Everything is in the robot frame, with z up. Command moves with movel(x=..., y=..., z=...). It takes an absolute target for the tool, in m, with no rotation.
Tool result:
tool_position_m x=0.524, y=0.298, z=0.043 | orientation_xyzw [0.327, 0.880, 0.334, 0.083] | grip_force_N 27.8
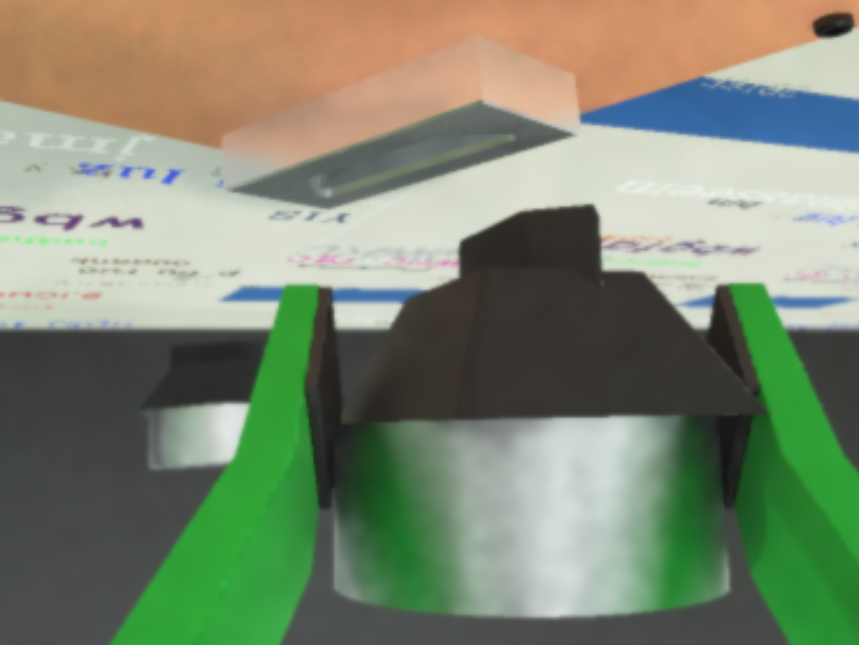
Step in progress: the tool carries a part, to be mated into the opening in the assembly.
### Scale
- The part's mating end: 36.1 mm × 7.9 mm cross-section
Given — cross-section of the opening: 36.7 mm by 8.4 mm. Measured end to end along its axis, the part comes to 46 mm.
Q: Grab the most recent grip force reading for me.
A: 27.8 N
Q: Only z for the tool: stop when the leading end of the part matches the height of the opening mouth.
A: movel(x=0.524, y=0.298, z=0.030)
